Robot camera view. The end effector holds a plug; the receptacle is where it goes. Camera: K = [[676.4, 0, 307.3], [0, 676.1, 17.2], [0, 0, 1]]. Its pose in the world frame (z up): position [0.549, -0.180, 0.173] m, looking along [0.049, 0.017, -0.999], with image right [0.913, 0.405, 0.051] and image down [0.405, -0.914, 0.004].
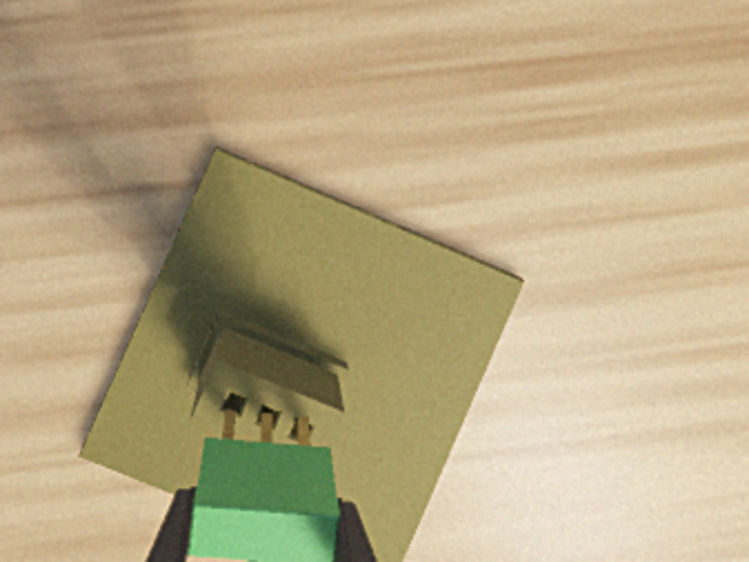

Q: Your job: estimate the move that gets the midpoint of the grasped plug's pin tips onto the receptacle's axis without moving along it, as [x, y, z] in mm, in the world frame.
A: [0.2, 0.2, 0.0]

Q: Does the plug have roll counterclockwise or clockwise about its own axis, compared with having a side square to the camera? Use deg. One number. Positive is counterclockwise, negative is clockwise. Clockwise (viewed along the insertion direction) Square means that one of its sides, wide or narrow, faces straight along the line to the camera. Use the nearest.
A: -5

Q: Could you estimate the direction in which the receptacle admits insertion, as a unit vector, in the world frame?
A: [0.00, 0.00, -1.00]

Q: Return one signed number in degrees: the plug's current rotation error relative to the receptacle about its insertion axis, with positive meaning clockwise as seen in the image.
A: -17

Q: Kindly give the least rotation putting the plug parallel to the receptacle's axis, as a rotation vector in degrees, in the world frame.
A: [0, 0, 0]

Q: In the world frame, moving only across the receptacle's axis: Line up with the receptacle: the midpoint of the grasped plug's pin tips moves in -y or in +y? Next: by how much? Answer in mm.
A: 0.2 mm +y

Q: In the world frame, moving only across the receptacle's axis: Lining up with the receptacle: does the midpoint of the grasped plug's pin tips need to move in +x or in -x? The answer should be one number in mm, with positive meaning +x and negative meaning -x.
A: 0.2

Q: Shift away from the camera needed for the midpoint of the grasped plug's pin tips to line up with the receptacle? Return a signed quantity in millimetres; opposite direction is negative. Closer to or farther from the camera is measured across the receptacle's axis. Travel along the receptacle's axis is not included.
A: -0.1
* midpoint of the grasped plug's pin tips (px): (266, 418)
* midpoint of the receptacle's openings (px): (267, 417)
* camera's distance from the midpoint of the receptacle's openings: 17.4 cm
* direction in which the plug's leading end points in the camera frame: [-0.05, 0.00, 1.00]

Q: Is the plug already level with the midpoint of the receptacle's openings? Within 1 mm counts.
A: yes
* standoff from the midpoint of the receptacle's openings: 0.2 mm
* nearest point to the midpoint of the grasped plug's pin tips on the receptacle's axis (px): (267, 418)
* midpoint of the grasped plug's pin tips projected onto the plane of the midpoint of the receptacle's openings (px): (266, 418)
